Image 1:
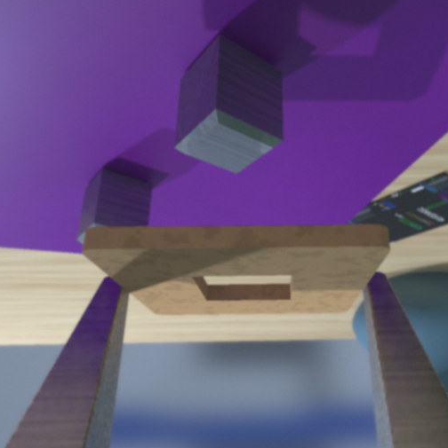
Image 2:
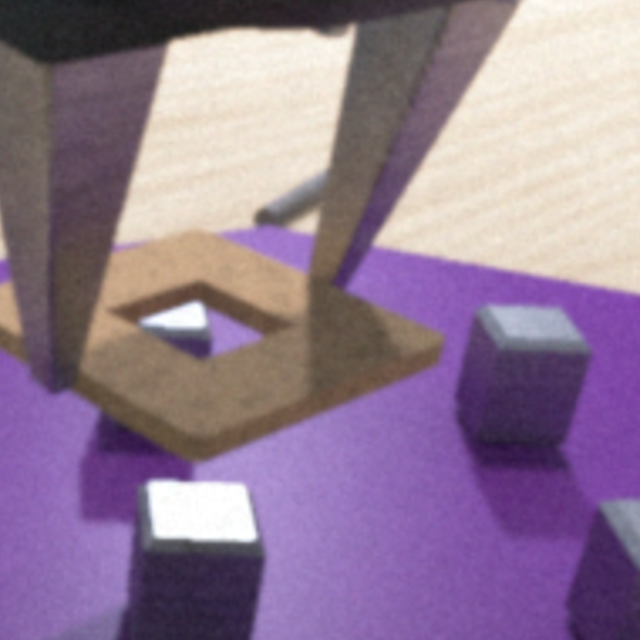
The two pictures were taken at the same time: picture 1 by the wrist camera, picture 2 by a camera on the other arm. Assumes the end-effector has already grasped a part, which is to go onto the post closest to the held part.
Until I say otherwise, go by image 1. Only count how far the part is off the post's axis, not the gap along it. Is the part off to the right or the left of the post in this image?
The right
